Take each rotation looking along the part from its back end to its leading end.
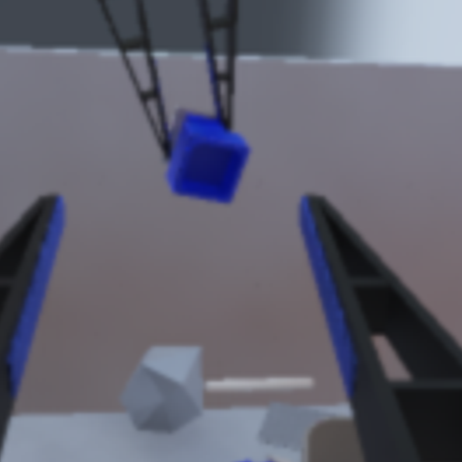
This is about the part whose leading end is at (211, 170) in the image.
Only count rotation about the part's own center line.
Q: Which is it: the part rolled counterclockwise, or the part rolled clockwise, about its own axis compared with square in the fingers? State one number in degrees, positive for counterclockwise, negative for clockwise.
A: +28
